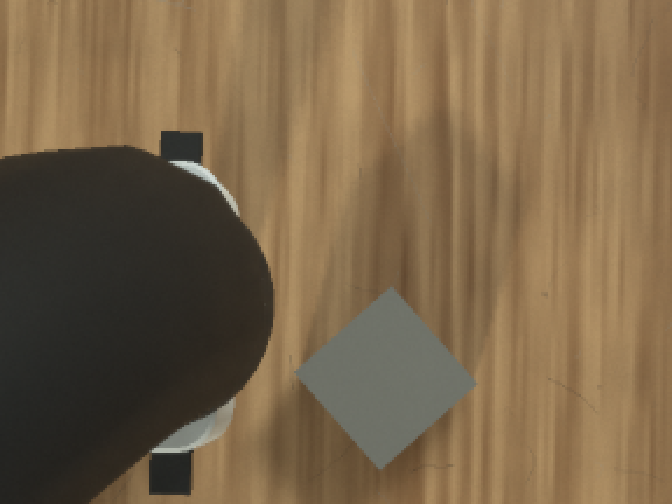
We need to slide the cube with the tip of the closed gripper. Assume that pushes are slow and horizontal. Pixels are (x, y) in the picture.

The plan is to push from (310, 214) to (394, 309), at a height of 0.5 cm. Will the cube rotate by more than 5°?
Yes
